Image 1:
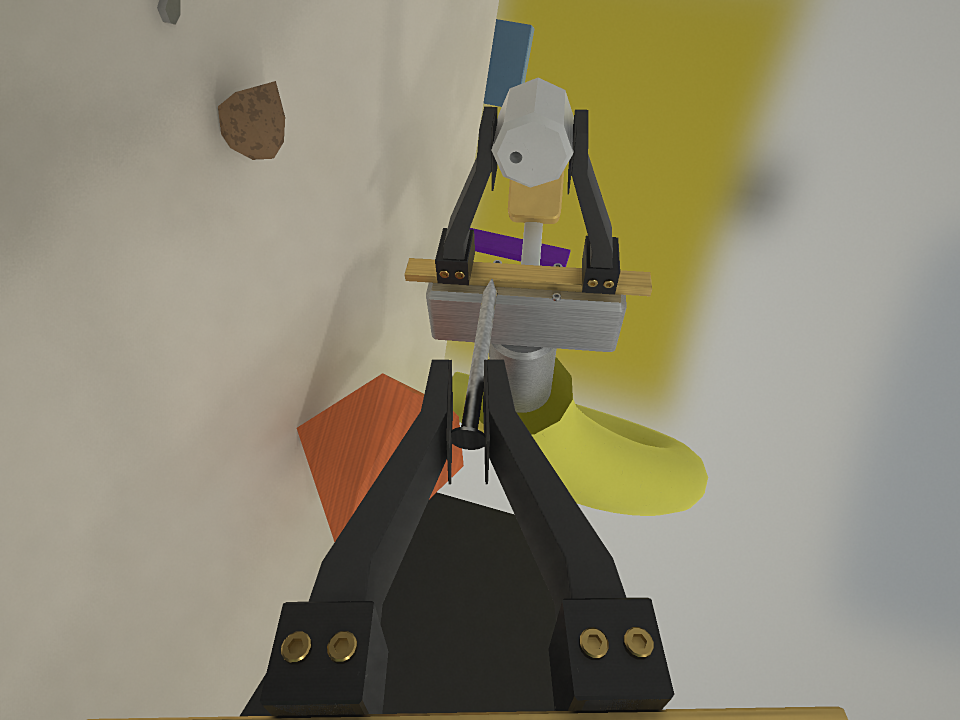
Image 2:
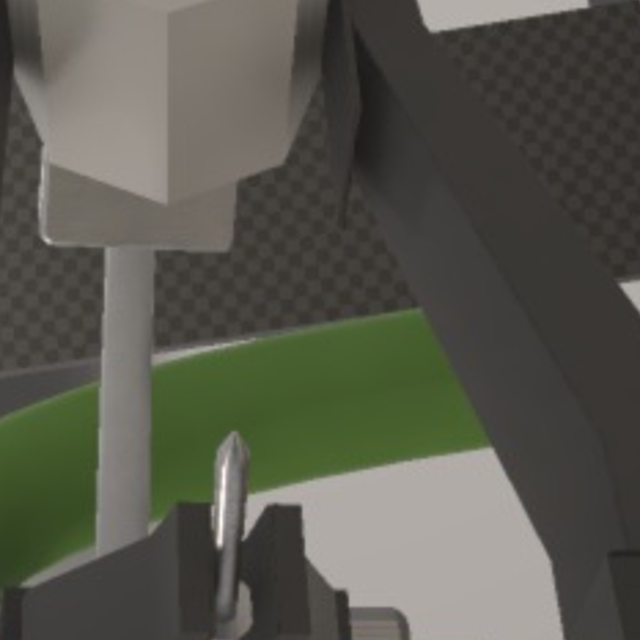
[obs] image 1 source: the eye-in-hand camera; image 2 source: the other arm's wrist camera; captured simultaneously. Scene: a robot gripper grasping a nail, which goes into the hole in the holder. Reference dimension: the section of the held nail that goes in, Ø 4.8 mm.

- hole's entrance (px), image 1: (515, 157)
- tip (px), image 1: (492, 279)
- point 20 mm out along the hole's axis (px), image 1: (512, 185)
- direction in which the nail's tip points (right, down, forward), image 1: [0.12, -0.78, 0.62]
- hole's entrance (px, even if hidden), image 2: (226, 95)
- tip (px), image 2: (234, 433)
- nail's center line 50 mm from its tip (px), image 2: (225, 576)
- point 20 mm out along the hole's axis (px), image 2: (222, 199)
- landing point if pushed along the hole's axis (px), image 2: (254, 137)
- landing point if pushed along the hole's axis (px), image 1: (508, 169)
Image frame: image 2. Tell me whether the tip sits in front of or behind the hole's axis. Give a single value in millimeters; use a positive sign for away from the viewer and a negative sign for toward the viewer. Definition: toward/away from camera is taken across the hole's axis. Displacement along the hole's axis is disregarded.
-5.3
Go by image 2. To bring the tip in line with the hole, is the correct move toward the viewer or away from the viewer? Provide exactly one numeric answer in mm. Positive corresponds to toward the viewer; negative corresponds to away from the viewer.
-5.3
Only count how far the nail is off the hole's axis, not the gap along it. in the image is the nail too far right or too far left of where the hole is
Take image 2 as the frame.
too far right
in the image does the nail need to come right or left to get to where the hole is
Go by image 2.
left
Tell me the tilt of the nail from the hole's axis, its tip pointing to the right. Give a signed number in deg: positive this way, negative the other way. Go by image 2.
0
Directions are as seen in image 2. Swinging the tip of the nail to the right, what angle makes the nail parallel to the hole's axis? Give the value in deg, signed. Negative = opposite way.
0
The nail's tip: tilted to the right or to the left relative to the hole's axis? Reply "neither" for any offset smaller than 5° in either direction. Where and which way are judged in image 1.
neither
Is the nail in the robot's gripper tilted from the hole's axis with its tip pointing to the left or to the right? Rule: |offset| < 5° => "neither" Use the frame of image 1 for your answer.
neither
